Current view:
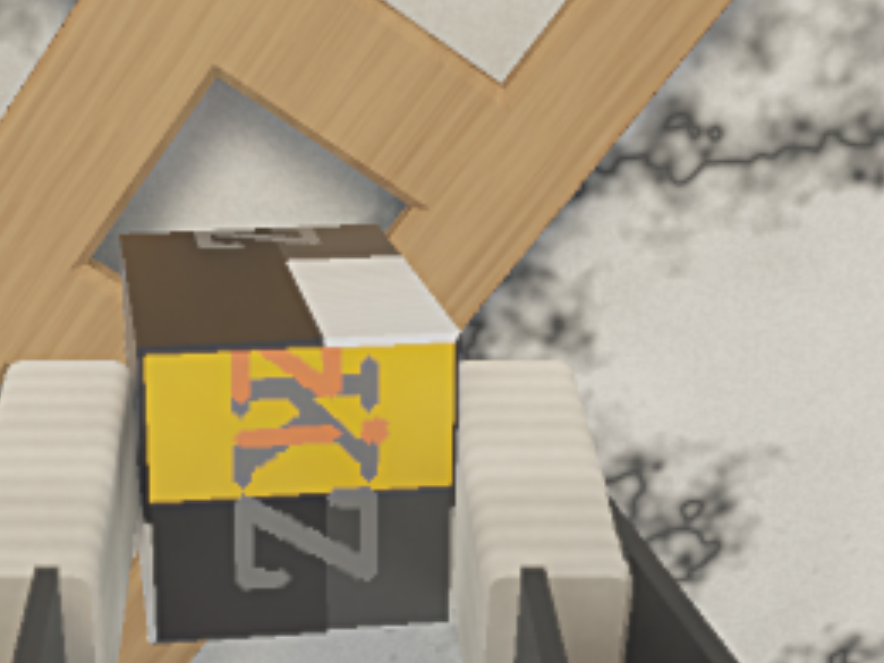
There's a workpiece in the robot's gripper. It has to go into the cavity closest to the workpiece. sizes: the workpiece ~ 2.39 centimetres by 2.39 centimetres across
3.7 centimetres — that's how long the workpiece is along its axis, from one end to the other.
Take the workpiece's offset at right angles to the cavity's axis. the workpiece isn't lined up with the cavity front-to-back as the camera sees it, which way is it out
forward, toward the camera

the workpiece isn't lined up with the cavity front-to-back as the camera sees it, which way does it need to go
back, away from the camera

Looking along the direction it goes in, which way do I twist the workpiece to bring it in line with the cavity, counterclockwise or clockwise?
Twist it 35° clockwise.

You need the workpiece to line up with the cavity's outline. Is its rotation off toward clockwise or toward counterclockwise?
It's off toward counterclockwise.

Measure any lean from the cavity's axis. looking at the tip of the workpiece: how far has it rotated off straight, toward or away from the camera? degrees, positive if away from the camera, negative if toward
+9°

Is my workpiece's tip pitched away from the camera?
Yes.

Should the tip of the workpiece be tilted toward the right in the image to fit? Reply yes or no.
yes

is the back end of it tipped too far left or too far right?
right
